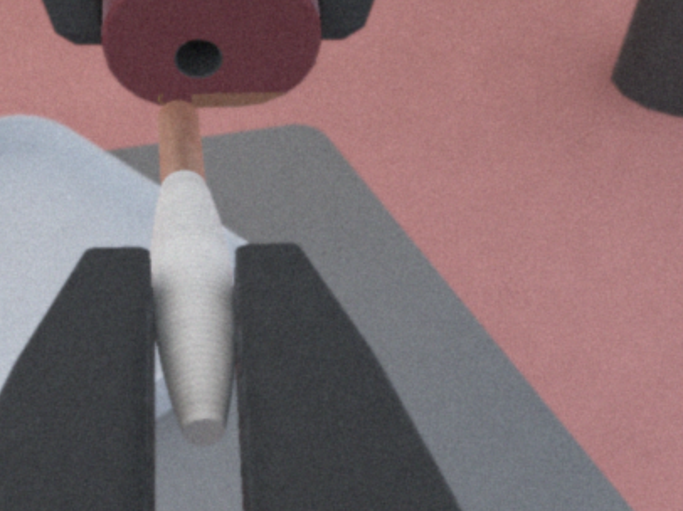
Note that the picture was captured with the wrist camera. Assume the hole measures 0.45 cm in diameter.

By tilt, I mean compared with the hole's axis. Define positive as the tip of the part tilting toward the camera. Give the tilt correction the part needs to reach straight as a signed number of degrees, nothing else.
7
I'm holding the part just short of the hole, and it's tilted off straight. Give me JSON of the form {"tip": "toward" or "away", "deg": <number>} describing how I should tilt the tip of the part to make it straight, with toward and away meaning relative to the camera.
{"tip": "toward", "deg": 7}
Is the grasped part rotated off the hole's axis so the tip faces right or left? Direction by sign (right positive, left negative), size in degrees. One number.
-2
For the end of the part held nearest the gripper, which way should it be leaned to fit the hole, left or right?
left
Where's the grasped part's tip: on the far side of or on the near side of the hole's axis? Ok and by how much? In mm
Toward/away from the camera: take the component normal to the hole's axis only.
0 mm
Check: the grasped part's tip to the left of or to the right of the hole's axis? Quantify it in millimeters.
2 mm left
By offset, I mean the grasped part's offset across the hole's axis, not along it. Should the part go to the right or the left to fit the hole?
It should go to the right.
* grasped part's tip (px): (177, 116)
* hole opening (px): (198, 59)
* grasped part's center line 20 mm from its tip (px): (189, 255)
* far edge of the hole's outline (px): (198, 76)
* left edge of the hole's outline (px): (175, 59)
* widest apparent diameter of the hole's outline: 45 px
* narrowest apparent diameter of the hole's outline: 36 px
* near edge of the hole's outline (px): (198, 40)
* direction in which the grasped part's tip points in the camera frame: [-0.07, -0.75, 0.66]
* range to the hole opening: 12.2 cm
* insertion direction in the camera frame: [-0.03, -0.82, 0.57]
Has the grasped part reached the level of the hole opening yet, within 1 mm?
no
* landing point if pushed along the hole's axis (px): (176, 59)
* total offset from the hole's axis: 2 mm
